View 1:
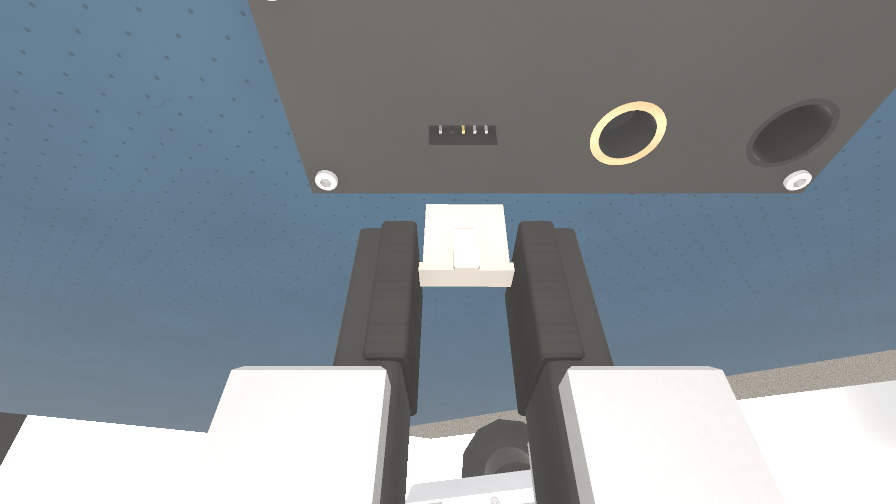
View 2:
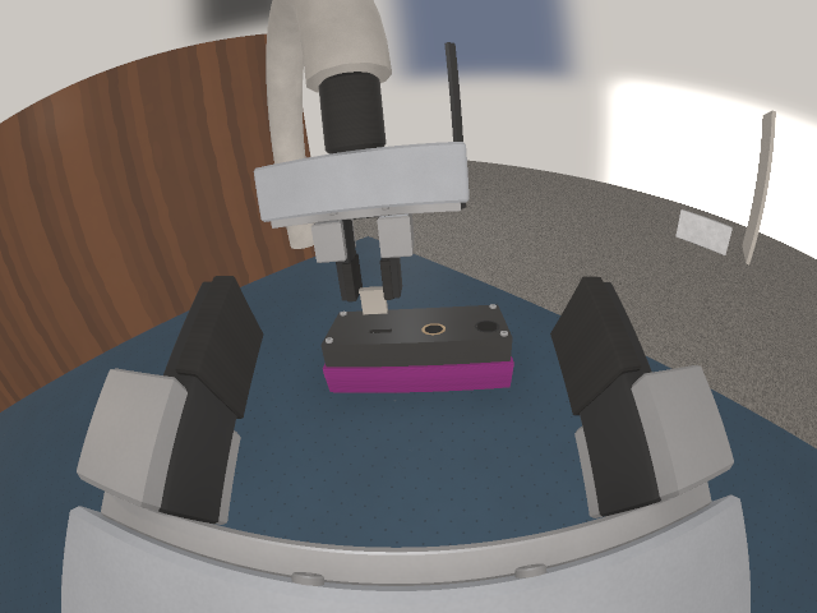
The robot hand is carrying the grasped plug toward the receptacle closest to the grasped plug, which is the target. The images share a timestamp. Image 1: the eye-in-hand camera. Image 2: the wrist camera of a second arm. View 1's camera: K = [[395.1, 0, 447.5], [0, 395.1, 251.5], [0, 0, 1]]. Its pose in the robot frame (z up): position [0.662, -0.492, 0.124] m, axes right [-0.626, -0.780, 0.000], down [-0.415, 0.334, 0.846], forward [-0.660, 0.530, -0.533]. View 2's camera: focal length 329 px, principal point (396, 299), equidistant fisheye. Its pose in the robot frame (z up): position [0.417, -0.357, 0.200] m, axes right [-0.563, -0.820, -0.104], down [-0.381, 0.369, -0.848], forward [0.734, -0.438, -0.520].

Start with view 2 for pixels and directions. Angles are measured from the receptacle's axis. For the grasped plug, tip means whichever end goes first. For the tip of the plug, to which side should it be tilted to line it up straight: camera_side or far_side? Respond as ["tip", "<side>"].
["tip", "camera_side"]
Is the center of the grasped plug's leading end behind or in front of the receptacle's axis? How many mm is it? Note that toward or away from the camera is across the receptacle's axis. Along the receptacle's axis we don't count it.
in front, 7.6 mm
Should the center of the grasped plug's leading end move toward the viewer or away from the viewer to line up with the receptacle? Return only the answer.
away
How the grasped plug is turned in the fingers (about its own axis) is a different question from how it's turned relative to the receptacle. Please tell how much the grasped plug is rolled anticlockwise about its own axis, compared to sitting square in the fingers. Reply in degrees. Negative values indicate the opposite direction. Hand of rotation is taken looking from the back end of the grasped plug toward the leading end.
0
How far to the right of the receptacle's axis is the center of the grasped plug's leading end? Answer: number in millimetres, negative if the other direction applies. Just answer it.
-1.7
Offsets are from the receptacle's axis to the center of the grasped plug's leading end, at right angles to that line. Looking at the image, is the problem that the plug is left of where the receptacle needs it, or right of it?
It's left of it.
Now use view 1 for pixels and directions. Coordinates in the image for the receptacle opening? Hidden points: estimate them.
(463, 135)
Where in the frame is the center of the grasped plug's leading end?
(464, 211)
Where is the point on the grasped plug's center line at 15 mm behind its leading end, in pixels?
(465, 261)
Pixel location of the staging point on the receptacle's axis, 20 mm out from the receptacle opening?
(465, 185)
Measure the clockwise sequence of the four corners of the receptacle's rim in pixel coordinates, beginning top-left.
(427, 125), (500, 125), (497, 145), (428, 145)
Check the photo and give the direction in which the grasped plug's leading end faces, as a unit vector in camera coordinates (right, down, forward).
[0.01, -0.78, 0.62]
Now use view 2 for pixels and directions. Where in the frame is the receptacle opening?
(380, 331)
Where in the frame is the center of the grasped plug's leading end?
(375, 312)
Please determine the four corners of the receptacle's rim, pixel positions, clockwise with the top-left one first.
(369, 329), (392, 329), (391, 332), (368, 333)
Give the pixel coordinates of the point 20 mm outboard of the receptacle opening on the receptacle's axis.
(377, 308)
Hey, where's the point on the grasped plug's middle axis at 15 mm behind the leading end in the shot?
(373, 294)
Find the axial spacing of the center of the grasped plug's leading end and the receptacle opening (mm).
20.2 mm
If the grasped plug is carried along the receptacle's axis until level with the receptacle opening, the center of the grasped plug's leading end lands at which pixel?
(378, 336)
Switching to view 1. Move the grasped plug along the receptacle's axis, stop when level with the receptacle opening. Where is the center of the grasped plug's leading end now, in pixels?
(462, 160)
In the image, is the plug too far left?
Yes
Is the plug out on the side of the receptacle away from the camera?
Yes
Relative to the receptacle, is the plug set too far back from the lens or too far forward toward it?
Too far back from the lens, 7.8 mm.
